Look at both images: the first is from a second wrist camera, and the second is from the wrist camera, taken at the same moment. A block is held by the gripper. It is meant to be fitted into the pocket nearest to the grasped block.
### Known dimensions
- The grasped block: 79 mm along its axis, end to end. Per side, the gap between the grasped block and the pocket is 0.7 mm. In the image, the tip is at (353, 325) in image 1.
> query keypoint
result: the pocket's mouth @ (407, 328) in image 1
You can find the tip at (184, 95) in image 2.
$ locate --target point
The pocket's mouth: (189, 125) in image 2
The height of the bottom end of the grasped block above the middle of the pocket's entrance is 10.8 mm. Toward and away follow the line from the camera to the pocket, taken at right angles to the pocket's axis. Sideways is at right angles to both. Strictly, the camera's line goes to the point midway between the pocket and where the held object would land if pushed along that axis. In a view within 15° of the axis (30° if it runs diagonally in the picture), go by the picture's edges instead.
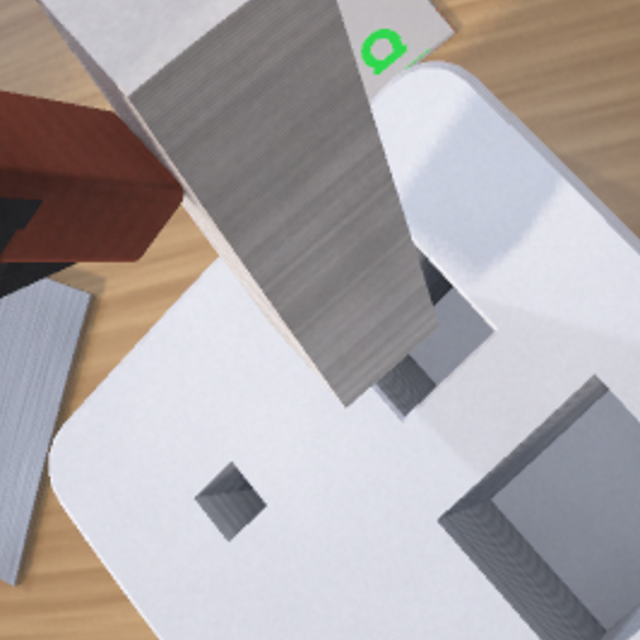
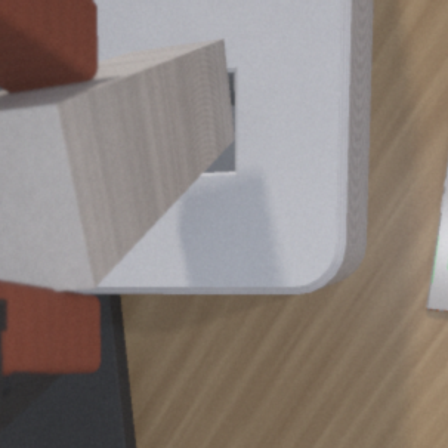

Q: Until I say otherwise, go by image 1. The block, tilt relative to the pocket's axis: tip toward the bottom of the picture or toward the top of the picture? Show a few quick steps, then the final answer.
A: Tip at (353, 325)
50 mm back along its center line: (259, 149)
If it were straight, that would be at (172, 285)
The difference has a component of 152.6 px toward the top of the picture
At about 10.42 px/mm, that's 152.6 / 10.42 = 14.6 mm
Its back end leans asin(14.6 / 50) = 17° that way, so its tip points toward the bottom of the picture
=> Down
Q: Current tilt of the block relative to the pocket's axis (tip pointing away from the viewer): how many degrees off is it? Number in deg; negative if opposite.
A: 5
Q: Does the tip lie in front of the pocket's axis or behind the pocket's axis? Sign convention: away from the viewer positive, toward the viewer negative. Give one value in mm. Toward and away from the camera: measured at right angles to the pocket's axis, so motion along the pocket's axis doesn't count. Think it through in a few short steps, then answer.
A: Image 1: tip at (353, 325), pocket at (407, 328)
Image 2: tip at (184, 95), pocket at (189, 125)
Let g be the gap along the axis, d the offset away from image 1's camera, and s the offset downward in image 1
s ≈ 1.3 mm
In image 1 it looks 7.4 mm out along the axis: 0.31 g + 0.95 d - 0.01 s = 7.4
In image 2 it looks 2.7 mm out along the axis: 0.35 g - 0.49 d + 0.8 s = 2.7
Solving: g = 10.8 mm, d = 4.3 mm
=> 4.3
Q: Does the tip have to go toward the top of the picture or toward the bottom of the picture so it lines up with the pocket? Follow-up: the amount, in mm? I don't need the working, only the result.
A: 1.3 mm up
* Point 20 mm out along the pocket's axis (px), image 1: (361, 317)
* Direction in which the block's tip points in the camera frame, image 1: [0.13, 0.34, 0.93]
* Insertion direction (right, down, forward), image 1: [0.30, 0.08, 0.95]
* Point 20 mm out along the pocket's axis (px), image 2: (151, 109)
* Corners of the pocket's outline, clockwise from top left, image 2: (144, 79), (233, 71), (234, 171), (147, 175)
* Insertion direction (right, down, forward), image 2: [0.33, -0.19, 0.92]
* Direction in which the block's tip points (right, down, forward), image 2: [0.22, -0.48, 0.85]
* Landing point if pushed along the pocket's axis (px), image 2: (202, 105)
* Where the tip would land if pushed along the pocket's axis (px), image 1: (378, 330)
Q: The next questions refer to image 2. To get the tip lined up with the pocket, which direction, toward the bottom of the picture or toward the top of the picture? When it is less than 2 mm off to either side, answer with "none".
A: Down
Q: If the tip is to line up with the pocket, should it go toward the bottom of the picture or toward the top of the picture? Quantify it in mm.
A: 4.4 mm down
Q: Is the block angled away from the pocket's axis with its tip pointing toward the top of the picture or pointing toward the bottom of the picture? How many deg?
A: 13° up
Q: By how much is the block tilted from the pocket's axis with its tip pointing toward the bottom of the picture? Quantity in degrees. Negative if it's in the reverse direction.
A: -13
